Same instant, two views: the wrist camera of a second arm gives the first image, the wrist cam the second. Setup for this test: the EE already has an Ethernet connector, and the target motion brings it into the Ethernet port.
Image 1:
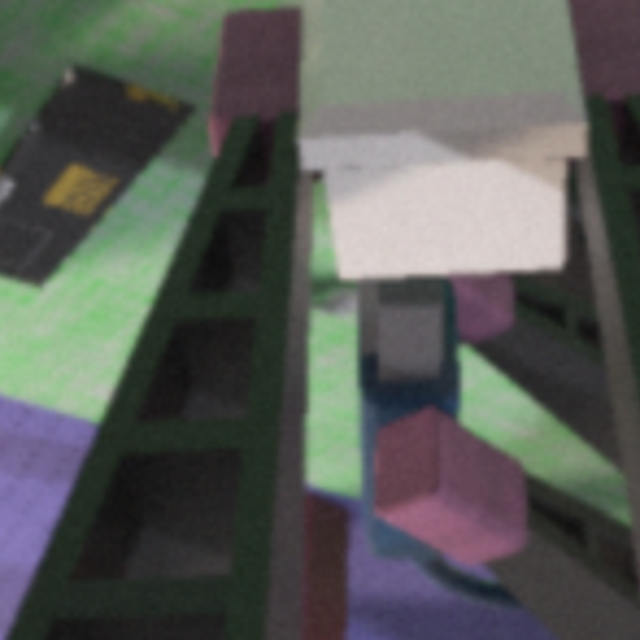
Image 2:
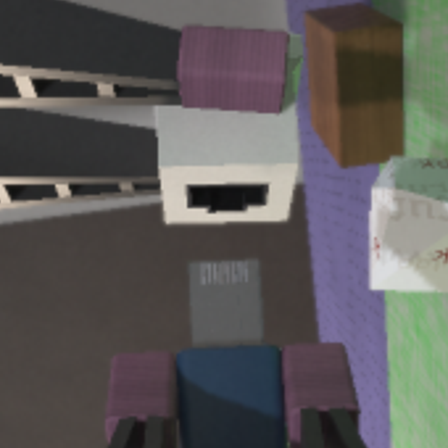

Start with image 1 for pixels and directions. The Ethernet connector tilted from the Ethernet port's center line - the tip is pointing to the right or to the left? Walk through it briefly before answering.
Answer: Tip at (409, 257)
30 mm back along its center line: (407, 402)
If it were straight, that would be at (423, 408)
The difference has a component of 15.4 px to the left
At about 8.36 px/mm, that's 15.4 / 8.36 = 1.8 mm
Its back end leans asin(1.8 / 30) = 3° that way, so its tip points to the right
=> Right
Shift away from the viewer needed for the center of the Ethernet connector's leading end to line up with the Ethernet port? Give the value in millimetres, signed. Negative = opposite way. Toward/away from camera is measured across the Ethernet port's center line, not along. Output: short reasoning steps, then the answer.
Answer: Image 1: tip at (409, 257), Ethernet port at (445, 183)
Image 2: tip at (223, 266), Ethernet port at (227, 195)
Let g be the gap along the axis, d the offset away from image 1's camera, and s the offset to the right in image 1
s ≈ -4.3 mm
In image 1 it looks 7.5 mm out along the axis: 0.63 g - 0.78 d - 0.02 s = 7.5
In image 2 it looks 11.7 mm out along the axis: 0.9 g + 0.02 d - 0.44 s = 11.7
Solving: g = 10.9 mm, d = -0.7 mm
=> 0.7
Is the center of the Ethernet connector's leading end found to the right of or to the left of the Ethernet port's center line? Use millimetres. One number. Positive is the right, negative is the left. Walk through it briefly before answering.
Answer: Tip at (409, 257), Ethernet port at (445, 183)
Gap along the axis ≈ 10.9 mm
Pushed straight in, it lands at (403, 192)
Its miss has a component of 42.6 px to the left
Scale that way ≈ 9.98 px/mm
Offset = 42.6 / 9.98 = 4.3 mm
=> -4.3
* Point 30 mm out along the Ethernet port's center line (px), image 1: (455, 349)
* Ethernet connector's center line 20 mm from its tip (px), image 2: (229, 383)
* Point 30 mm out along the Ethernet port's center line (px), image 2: (232, 369)
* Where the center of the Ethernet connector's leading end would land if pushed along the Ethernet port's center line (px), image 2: (221, 206)
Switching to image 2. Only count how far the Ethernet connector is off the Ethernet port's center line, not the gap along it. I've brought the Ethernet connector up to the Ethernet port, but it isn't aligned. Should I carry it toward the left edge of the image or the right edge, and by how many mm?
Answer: The right edge, 0.9 mm
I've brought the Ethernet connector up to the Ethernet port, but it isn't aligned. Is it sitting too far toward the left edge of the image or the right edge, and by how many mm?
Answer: The left edge, 0.9 mm
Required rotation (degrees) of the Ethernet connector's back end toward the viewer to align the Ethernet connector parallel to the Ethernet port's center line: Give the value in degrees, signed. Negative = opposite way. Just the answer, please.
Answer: 4
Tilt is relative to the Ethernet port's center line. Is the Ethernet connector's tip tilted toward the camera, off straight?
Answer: Yes.
